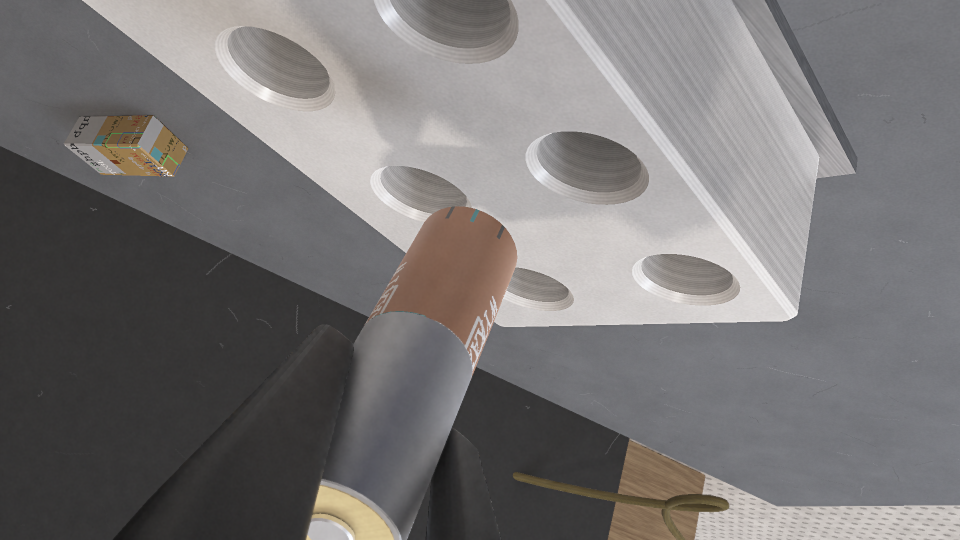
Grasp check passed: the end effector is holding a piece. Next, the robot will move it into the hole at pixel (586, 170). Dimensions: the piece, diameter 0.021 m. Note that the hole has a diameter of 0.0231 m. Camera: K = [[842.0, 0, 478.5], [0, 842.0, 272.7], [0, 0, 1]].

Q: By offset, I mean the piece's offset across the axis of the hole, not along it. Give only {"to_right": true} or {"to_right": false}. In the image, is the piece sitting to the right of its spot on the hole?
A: {"to_right": false}
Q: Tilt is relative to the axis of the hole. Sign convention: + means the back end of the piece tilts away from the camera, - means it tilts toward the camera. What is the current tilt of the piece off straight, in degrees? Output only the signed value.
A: -26
